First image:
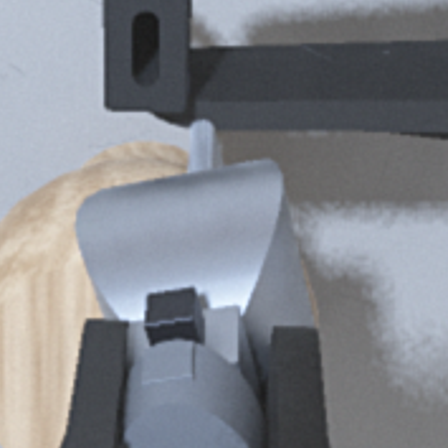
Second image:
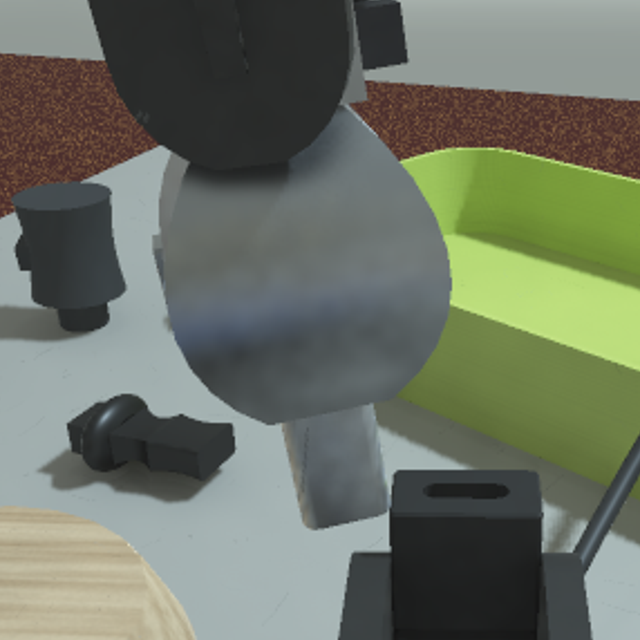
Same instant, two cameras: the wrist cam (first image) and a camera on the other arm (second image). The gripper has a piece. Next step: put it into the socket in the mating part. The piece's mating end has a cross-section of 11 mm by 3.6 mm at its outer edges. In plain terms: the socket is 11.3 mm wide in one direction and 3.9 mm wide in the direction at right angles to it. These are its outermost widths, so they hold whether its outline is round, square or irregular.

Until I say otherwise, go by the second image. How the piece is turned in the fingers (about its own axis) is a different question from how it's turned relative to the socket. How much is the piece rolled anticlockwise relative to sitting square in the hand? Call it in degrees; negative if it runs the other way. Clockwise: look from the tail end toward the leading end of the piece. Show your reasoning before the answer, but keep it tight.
Across its leading end, its midline runs from (306, 525) to (388, 506)
Square in the fingers, that would run from (306, 520) to (388, 512)
So it's rolled about 14° anticlockwise
=> 14

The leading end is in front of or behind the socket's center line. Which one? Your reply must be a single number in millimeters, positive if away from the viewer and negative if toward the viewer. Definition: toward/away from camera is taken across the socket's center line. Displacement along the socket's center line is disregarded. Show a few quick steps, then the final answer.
The second image: leading end at (347, 516), socket at (466, 490)
The first image: leading end at (207, 150), socket at (145, 49)
Let g be the gap along the axis, d the offset away from the second image's camera, and s the offset to the right in the second image
s ≈ -15.0 mm
In the second image it looks -3.2 mm out along the axis: 0.87 g + 0.49 d + 0.03 s = -3.2
In the first image it looks 11.2 mm across the axis (right is positive): -0.98 d - 0.18 s = 11.2
Solving: g = 1.7 mm, d = -8.7 mm
=> -8.7

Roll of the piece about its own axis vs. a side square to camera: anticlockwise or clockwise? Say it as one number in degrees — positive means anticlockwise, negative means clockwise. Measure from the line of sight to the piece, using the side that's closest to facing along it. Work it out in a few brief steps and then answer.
Across its leading end, its midline runs from (306, 525) to (388, 506)
Square to the camera, that would run from (305, 524) to (388, 508)
So it's rolled about 4° anticlockwise
=> 4

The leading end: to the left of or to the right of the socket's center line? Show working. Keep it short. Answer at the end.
Leading end at (347, 516), socket at (466, 490)
Gap along the axis ≈ 1.6 mm
Pushed straight in, it lands at (348, 527)
Its miss has a component of 118.9 px to the left
Scale that way ≈ 7.9 px/mm
Offset = 118.9 / 7.9 = 15.1 mm
=> left

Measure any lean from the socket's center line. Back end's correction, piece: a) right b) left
a

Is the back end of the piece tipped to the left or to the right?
left

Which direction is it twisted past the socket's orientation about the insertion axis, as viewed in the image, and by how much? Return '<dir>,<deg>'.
counterclockwise,14
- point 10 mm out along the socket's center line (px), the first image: (141, 77)
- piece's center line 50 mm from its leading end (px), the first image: (199, 381)
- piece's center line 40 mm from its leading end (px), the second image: (283, 189)
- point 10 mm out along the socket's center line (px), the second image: (466, 421)
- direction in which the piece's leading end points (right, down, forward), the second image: [0.13, 0.84, 0.52]
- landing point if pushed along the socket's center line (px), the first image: (208, 145)
